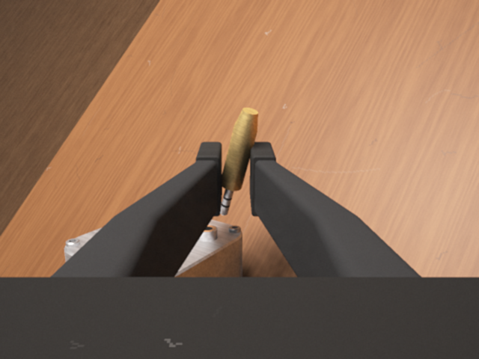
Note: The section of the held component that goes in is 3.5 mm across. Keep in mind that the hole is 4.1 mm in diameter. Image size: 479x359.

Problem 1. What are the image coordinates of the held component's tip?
(223, 213)
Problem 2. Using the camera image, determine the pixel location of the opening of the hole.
(207, 228)
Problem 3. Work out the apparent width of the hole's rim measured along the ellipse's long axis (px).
10
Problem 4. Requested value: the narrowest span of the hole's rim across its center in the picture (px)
4
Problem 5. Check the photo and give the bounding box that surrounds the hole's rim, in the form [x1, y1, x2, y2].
[202, 226, 212, 230]
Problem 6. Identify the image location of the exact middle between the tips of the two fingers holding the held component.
(235, 169)
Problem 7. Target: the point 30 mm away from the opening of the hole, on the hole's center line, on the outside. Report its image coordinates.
(206, 153)
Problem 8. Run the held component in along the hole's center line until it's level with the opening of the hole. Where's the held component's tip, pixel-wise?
(223, 223)
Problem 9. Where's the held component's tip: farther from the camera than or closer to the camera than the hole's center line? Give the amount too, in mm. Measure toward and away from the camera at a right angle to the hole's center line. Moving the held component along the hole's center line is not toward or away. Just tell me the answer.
5.5 mm farther
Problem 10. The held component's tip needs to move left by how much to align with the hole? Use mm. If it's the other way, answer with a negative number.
6.4
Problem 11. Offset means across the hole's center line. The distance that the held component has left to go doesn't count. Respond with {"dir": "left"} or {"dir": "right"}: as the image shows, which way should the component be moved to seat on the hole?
{"dir": "left"}
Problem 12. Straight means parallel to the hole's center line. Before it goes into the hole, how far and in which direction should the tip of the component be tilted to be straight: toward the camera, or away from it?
15° toward the camera
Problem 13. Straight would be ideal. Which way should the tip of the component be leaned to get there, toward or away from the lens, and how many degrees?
Toward the lens, 15°
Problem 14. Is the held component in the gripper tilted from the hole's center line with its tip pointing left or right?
left
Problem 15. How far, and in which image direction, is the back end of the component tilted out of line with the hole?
12° to the right
